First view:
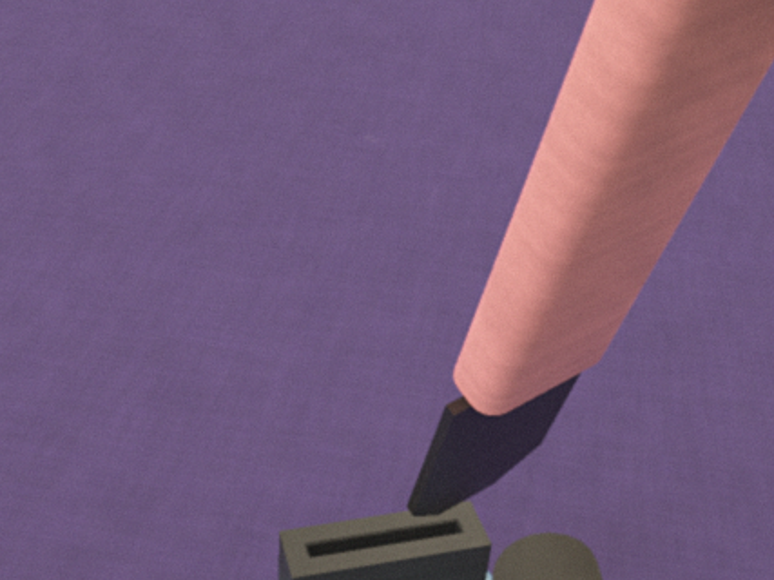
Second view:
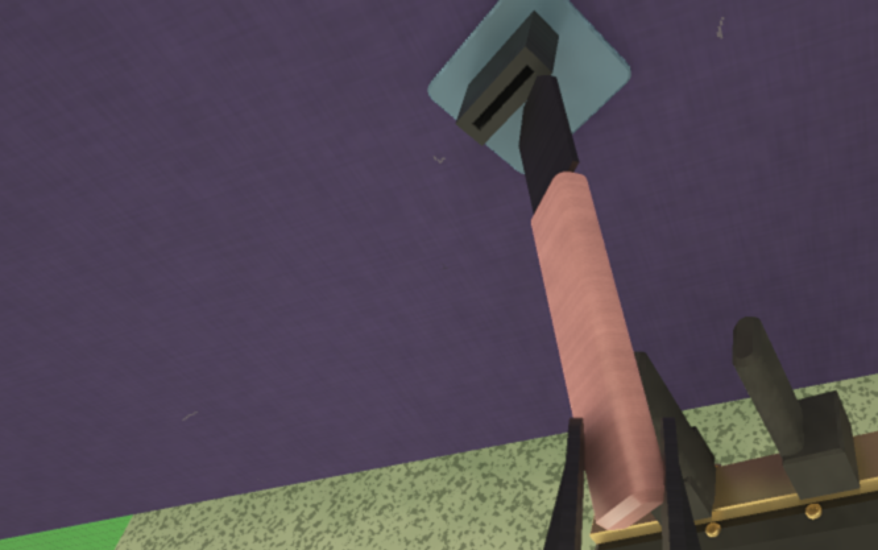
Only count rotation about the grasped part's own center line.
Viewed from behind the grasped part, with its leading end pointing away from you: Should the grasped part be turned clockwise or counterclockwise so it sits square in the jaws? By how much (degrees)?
28° counterclockwise

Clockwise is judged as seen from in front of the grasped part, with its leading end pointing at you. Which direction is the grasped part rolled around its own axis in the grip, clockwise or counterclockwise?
counterclockwise

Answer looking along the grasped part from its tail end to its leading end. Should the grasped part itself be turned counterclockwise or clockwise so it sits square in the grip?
counterclockwise

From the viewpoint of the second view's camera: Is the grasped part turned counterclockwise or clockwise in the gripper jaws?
clockwise
